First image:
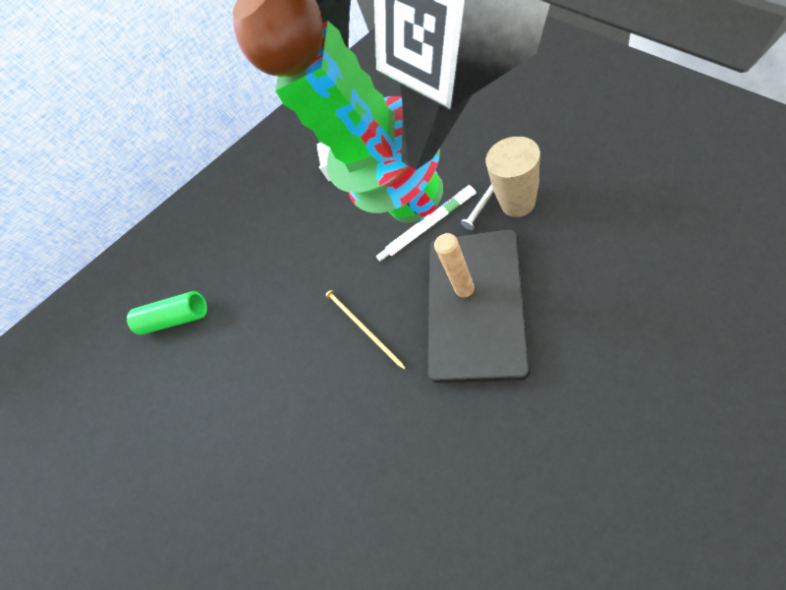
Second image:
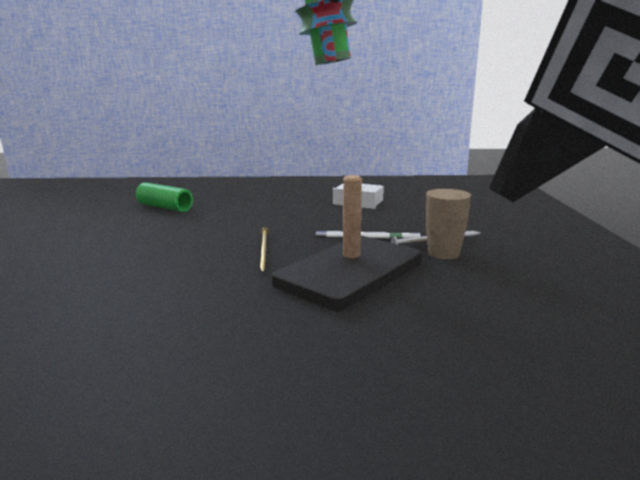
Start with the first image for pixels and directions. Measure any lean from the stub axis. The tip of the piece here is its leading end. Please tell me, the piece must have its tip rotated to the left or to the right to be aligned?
To the left.

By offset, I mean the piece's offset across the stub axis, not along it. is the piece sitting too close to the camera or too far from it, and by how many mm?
too close to the camera, 24 mm

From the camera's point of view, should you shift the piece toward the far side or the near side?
The far side
